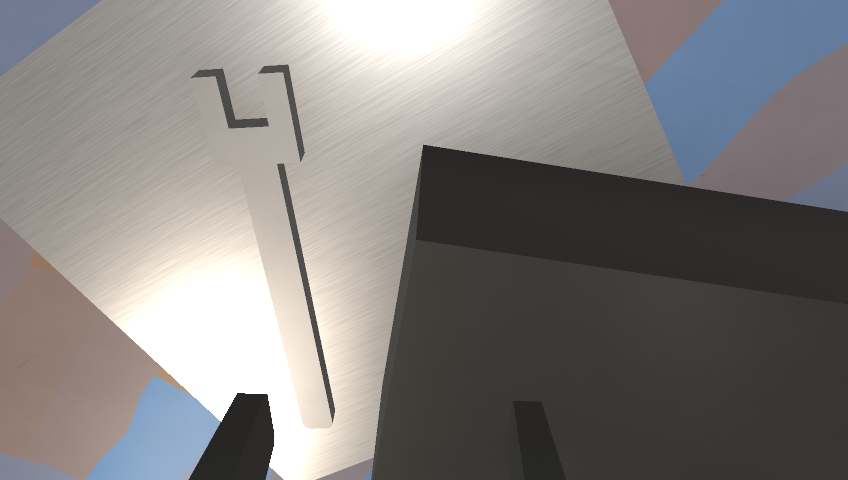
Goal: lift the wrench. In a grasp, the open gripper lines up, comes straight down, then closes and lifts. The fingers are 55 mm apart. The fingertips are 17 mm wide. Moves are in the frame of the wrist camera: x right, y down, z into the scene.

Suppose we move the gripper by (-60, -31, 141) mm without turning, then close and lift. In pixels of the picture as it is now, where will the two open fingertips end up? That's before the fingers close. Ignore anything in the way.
(214, 261) and (334, 264)

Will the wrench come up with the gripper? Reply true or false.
true
